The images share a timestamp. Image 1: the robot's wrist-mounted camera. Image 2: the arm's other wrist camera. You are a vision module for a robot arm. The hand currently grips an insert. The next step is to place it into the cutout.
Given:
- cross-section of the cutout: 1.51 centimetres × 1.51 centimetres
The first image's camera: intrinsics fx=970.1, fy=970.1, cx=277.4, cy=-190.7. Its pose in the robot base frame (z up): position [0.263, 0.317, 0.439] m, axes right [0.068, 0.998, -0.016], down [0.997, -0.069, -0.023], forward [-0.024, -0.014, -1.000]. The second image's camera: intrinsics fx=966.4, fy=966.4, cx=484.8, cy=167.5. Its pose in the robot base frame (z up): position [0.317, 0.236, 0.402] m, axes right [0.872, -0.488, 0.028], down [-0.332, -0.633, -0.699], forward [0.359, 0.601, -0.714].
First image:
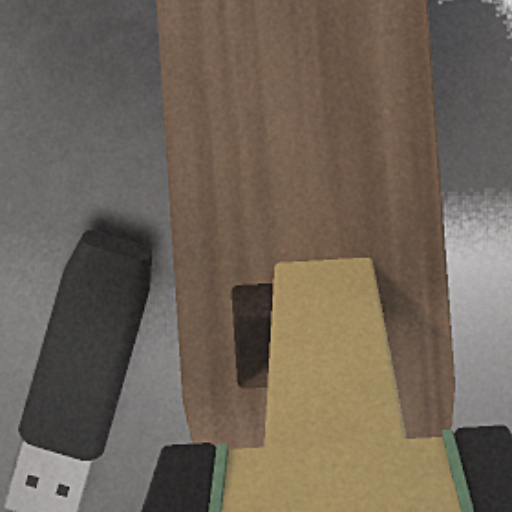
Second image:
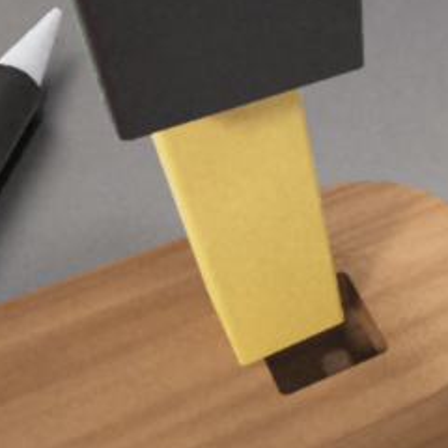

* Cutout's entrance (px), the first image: (285, 334)
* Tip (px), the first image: (326, 310)
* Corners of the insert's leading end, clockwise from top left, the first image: (274, 263), (372, 257), (379, 358), (280, 364)
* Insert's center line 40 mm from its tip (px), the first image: (338, 482)
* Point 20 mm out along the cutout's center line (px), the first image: (284, 415)
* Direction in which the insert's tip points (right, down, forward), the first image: [0.02, 0.06, 1.00]
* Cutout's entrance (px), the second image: (315, 330)
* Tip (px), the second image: (274, 303)
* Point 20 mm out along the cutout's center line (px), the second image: (298, 232)
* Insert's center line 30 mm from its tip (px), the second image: (231, 148)
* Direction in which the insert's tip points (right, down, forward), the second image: [0.00, 0.69, 0.73]
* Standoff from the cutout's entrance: 0.4 mm
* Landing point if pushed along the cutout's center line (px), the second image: (275, 305)
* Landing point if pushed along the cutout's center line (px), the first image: (326, 309)

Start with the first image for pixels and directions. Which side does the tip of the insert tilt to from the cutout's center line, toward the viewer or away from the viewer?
Away

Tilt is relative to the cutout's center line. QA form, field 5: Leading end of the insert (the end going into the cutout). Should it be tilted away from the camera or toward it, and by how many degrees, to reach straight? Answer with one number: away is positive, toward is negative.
-2°

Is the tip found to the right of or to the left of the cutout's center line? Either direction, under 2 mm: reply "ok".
Right

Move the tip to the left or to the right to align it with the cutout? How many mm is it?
Left, 6.2 mm

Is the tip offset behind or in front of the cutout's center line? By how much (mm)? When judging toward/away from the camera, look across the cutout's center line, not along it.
In front, 3.5 mm

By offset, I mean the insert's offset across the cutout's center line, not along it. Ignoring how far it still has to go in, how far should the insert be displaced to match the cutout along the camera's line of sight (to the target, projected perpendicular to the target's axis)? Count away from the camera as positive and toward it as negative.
+3.5 mm

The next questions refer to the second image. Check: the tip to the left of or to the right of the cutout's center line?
Left
